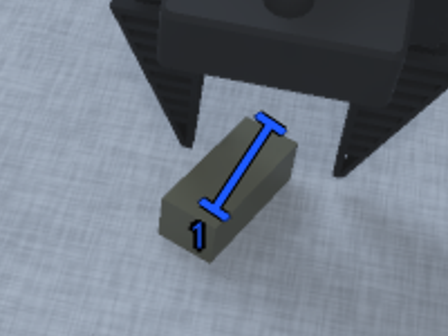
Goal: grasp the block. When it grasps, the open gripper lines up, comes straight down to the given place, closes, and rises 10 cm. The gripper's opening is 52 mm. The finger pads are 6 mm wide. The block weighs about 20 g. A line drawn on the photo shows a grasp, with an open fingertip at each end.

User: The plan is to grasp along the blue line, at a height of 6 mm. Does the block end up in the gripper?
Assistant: No.
